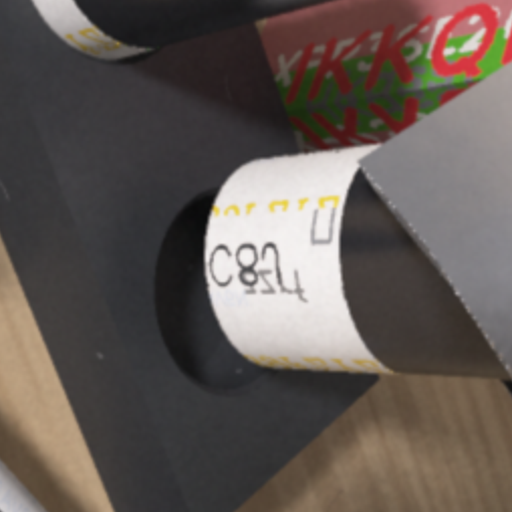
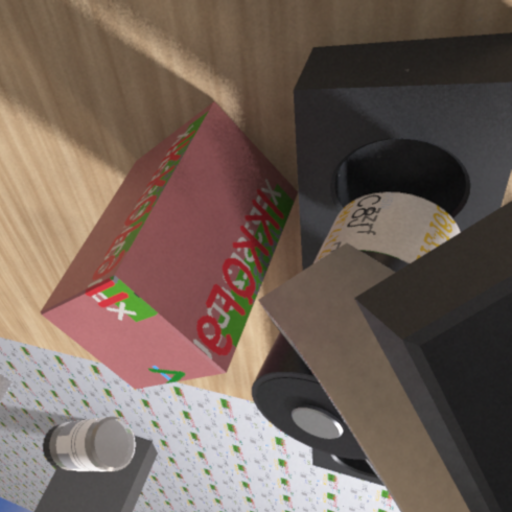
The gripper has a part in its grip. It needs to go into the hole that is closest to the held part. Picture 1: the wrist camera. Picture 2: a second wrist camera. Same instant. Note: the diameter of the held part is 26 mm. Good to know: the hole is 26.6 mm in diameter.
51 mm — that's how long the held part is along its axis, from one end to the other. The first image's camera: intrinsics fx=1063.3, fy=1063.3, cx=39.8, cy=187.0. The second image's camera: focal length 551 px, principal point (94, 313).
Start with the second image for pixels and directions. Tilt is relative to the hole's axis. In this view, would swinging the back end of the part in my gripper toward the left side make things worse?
Yes
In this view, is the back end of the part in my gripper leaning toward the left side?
Yes
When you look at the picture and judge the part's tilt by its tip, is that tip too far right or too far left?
The tip is too far right.
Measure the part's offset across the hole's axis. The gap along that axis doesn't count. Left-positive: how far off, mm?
-2.1 mm
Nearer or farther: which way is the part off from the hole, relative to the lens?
Farther
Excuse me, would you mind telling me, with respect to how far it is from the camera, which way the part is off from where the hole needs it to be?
Too far from the camera
